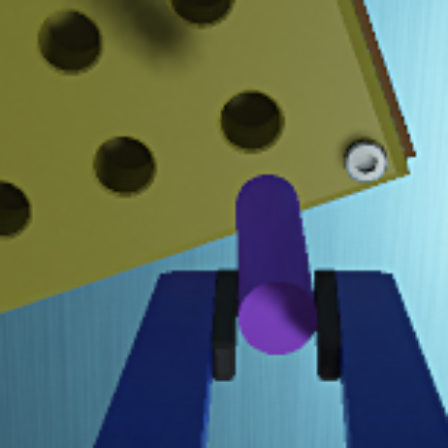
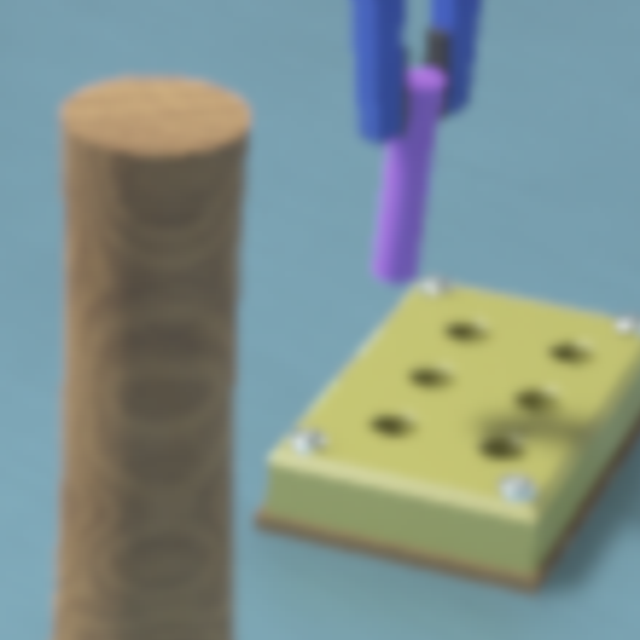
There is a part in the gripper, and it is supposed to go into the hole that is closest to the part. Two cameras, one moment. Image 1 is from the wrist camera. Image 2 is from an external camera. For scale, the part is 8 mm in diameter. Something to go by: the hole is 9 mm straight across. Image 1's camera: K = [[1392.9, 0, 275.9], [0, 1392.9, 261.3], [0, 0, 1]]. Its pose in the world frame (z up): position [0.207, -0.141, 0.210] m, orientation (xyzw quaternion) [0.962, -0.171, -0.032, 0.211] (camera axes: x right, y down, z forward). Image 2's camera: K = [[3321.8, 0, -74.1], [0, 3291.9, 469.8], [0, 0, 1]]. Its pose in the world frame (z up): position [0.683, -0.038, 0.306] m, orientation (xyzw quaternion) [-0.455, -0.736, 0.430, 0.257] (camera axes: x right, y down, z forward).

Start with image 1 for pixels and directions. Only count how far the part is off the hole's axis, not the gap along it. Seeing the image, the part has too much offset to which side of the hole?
The right

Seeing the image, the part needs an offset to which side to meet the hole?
The left

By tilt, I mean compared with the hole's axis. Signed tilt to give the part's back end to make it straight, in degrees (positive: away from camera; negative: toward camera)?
+5°

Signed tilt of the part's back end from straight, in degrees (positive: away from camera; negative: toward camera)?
-5°
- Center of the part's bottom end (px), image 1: (267, 204)
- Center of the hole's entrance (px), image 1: (250, 121)
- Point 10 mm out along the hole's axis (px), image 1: (250, 145)
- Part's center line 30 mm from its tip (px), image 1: (275, 289)
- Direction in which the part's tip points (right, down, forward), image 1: [-0.03, -0.34, 0.94]
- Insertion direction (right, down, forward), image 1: [-0.01, -0.42, 0.91]
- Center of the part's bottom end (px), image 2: (395, 273)
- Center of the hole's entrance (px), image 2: (395, 424)
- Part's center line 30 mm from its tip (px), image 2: (414, 121)
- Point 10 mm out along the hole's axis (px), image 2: (398, 375)
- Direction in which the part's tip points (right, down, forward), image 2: [-0.03, 0.83, 0.56]
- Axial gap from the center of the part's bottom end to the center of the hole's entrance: 31 mm
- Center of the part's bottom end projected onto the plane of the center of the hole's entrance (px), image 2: (385, 427)
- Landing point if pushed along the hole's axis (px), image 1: (266, 124)

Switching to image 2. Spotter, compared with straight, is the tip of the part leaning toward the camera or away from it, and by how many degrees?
Away from the camera, 4°
